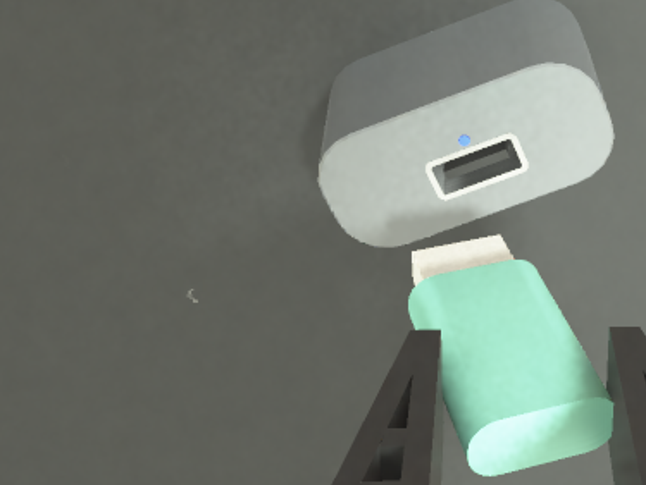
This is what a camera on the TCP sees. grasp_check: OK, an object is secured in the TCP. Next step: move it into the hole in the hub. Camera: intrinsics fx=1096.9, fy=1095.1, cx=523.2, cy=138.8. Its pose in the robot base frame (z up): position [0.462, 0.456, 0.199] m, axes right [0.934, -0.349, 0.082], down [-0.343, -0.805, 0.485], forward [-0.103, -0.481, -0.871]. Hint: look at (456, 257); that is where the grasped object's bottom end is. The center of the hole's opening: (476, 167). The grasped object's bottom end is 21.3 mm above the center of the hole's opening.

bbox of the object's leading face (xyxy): [411, 233, 500, 281]
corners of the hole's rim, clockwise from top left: (430, 167), (510, 138), (523, 166), (444, 195)
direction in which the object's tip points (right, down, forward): [-0.32, -0.47, 0.82]
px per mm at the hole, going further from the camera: 4.8
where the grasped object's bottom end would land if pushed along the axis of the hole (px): (453, 188)

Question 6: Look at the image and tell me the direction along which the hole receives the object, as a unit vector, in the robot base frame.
[0.00, 0.00, -1.00]

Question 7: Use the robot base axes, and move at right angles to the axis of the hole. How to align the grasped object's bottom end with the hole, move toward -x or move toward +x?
+x

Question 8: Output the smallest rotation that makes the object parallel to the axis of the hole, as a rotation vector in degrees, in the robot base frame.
[-6, -13, 0]

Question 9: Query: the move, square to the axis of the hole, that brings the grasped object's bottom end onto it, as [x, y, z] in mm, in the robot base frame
[5.5, 2.5, 0.0]

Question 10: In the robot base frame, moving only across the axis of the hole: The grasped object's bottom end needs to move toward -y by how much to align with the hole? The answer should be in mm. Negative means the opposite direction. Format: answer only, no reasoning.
-2.5

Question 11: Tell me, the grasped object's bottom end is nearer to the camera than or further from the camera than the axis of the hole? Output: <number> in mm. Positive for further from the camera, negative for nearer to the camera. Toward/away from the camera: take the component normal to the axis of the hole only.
4.1

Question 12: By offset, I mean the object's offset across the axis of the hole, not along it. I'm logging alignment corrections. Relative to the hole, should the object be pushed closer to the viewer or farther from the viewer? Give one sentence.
It should be pushed closer to the viewer.

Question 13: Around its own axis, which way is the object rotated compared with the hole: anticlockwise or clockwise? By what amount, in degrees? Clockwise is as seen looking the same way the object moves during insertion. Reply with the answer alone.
20° clockwise

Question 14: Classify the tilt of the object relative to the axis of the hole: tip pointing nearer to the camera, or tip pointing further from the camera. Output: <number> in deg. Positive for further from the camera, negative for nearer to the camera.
-1

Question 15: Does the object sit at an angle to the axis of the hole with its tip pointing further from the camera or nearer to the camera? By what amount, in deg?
1° nearer
